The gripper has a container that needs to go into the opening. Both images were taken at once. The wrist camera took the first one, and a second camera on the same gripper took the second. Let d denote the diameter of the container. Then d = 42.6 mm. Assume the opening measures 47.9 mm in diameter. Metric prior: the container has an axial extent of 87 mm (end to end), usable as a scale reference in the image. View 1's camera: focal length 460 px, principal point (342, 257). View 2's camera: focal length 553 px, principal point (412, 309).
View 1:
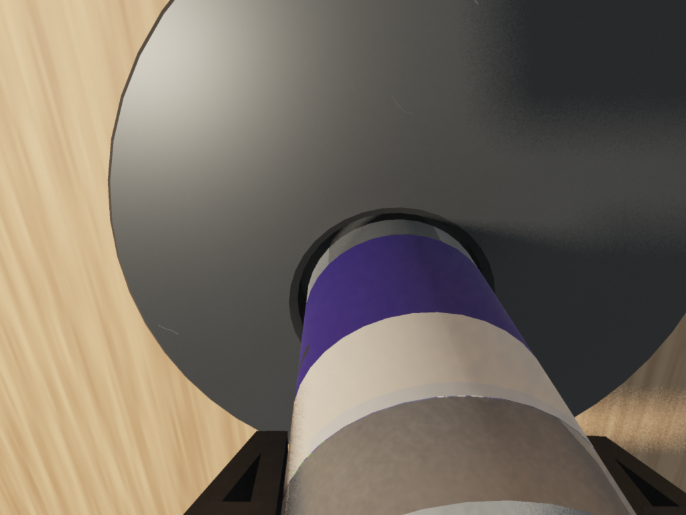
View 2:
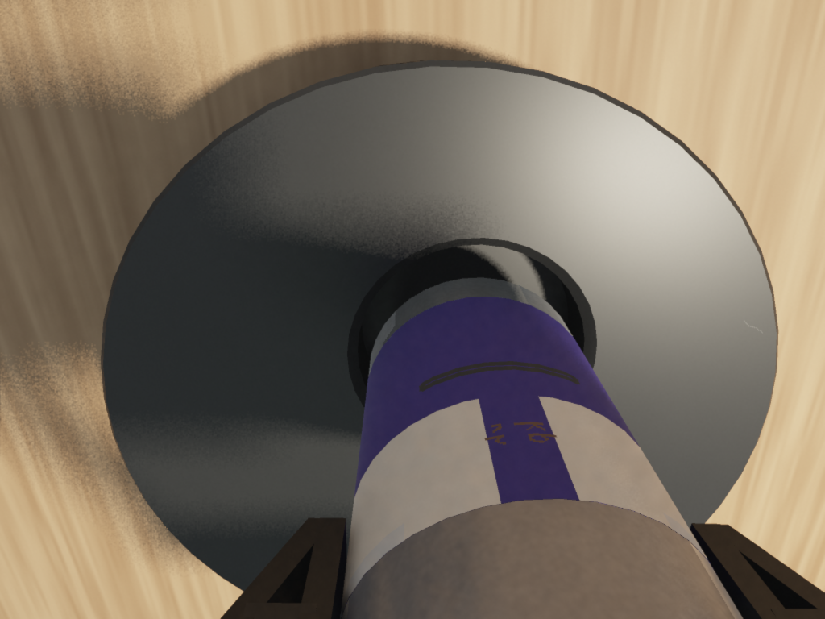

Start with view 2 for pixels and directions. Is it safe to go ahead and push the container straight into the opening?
No. Move the container 2.4 mm closer to the camera. Then slide it straight in.

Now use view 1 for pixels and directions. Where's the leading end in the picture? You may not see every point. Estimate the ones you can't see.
(392, 297)

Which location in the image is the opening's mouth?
(391, 305)

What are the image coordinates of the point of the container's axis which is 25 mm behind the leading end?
(406, 358)

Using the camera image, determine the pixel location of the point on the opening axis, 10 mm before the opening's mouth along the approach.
(396, 327)

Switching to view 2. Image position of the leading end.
(471, 368)

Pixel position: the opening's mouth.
(472, 357)

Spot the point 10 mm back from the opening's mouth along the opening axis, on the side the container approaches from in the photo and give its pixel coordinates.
(477, 383)

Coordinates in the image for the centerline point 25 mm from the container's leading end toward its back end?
(487, 444)

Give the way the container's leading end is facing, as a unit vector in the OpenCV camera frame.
[-0.01, -0.41, 0.91]

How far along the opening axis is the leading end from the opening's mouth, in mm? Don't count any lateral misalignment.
0.2 mm

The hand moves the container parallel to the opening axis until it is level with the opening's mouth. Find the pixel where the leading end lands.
(471, 368)

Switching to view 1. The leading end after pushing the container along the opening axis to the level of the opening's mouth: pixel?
(392, 296)
